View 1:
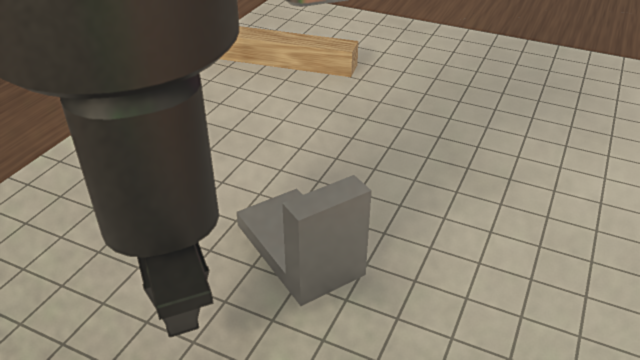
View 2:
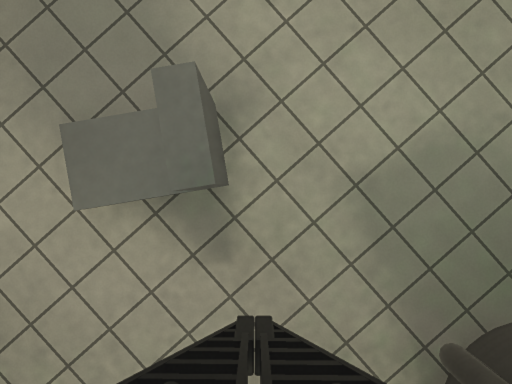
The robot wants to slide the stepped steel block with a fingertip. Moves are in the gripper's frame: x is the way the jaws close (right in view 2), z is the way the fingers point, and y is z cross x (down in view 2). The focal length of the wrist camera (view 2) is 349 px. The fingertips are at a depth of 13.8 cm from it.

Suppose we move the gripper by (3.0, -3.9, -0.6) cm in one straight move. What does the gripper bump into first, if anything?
Nothing

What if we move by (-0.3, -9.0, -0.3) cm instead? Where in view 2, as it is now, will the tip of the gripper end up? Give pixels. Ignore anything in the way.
(249, 101)

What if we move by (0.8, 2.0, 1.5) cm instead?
(271, 363)

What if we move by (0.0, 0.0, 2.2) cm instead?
(254, 311)
